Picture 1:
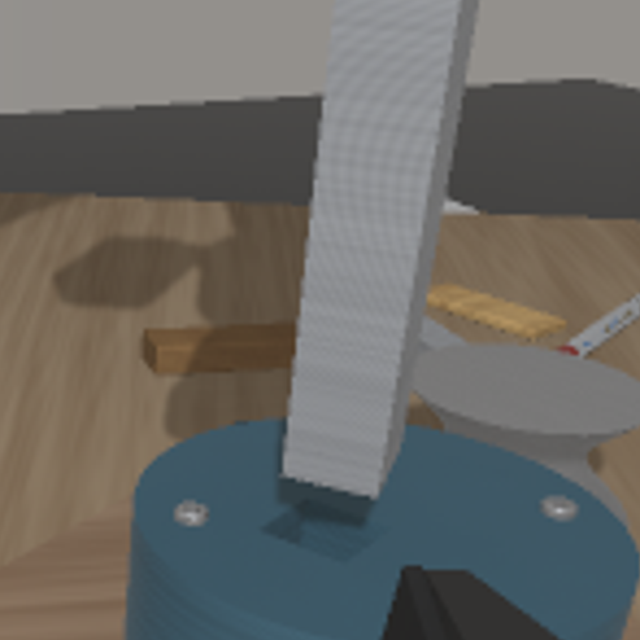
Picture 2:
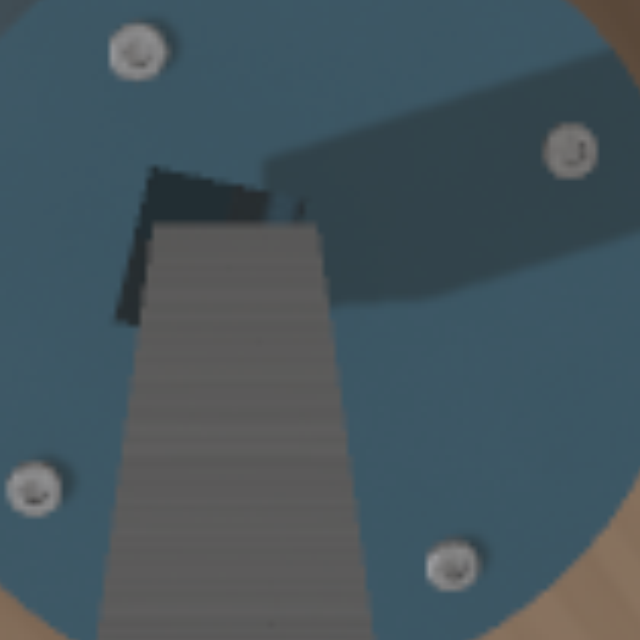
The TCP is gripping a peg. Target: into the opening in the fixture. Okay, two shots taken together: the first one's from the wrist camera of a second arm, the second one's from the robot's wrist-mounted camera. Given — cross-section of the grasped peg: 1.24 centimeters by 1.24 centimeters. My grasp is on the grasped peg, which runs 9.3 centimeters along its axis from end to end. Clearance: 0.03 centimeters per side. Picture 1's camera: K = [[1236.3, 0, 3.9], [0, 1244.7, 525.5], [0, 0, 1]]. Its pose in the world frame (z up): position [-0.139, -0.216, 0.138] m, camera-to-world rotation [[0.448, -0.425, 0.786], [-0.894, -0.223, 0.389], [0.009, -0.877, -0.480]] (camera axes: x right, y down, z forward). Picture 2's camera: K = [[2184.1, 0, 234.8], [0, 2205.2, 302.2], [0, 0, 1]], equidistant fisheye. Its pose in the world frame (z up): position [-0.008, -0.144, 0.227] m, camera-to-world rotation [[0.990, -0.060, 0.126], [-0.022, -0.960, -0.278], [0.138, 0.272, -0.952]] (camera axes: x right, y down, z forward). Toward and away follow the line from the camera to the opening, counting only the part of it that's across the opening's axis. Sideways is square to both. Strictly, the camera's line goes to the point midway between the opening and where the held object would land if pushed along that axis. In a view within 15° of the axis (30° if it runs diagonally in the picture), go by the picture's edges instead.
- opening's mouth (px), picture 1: (325, 529)
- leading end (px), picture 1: (341, 462)
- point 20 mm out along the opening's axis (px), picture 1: (346, 391)
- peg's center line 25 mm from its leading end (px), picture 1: (367, 287)
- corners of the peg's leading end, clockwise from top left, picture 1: (309, 429), (400, 449), (377, 498), (281, 475)
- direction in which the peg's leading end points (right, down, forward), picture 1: [0.04, 0.81, 0.59]
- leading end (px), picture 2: (235, 302)
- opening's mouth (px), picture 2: (210, 260)
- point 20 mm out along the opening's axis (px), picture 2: (245, 332)
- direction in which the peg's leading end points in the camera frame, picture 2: [0.00, -0.29, 0.96]
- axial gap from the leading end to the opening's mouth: 10 mm
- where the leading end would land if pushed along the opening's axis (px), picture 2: (218, 268)
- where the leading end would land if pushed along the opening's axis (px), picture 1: (331, 528)
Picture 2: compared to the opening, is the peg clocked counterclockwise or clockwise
counterclockwise
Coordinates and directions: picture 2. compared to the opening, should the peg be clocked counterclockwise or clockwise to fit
clockwise
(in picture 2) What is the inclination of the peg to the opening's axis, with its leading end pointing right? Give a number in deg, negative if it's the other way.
8
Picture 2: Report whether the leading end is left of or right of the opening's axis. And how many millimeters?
0 mm
